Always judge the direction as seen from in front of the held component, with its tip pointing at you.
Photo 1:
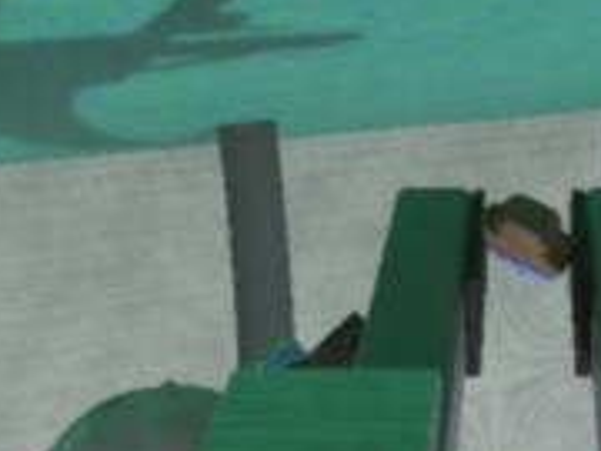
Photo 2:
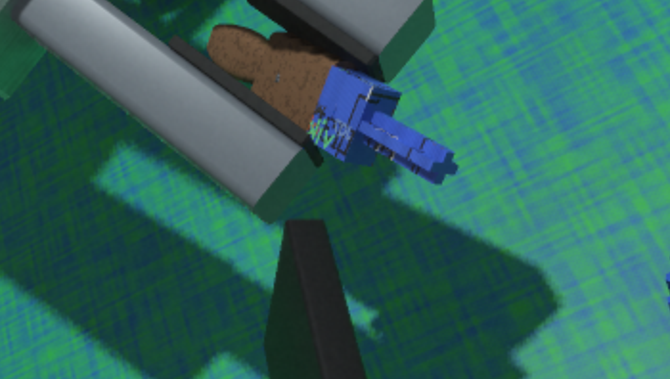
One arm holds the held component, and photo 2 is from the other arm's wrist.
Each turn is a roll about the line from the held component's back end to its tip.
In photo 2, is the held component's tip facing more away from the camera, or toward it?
Toward
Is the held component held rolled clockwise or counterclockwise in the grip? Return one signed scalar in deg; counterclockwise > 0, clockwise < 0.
25
